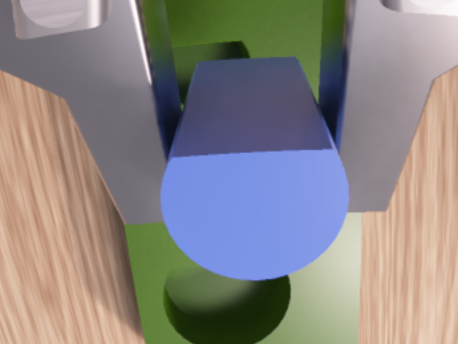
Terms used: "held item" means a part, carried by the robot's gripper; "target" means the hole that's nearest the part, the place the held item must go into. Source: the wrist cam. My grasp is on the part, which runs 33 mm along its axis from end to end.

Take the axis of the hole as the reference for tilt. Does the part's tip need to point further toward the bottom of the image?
Yes
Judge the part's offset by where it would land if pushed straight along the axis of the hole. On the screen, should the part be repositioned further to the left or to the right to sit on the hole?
It should be repositioned further to the left.
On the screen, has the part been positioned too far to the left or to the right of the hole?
It has been positioned too far to the right.
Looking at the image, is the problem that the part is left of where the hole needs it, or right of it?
It's right of it.
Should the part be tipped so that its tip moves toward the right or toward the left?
Its tip should move toward the left.
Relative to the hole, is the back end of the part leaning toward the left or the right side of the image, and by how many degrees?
Toward the left side, 6 degrees
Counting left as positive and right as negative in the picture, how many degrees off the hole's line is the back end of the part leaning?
6°
